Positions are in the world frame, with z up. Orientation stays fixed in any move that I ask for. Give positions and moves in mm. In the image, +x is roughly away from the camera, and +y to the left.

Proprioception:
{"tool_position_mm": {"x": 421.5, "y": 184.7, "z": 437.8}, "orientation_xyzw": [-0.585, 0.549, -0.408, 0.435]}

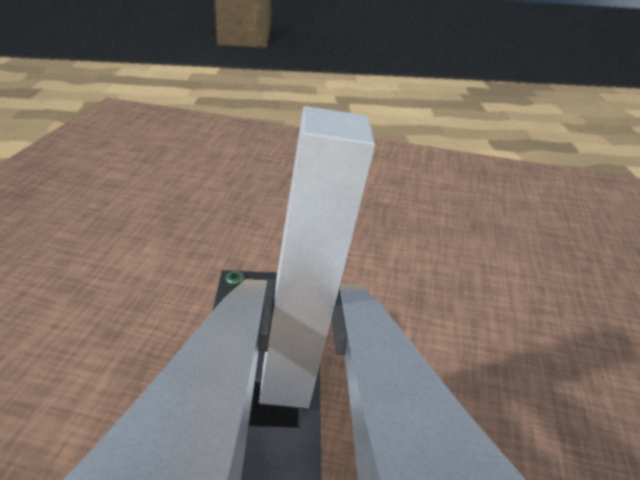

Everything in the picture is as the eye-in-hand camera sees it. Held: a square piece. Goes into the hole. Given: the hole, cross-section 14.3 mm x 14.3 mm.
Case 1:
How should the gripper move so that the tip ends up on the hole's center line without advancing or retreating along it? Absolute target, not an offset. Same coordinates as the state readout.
{"x": 417.6, "y": 187.4, "z": 437.8}

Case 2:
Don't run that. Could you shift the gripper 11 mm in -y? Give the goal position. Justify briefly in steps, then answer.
Now at {"x": 421.5, "y": 184.7, "z": 437.8}
Move by {"x": 0.0, "y": -11.0, "z": 0.0}
x: 421.5 + 0.0 = 421.5
y: 184.7 - 11.0 = 173.7
z: 437.8 + 0.0 = 437.8
So: {"x": 421.5, "y": 173.7, "z": 437.8}
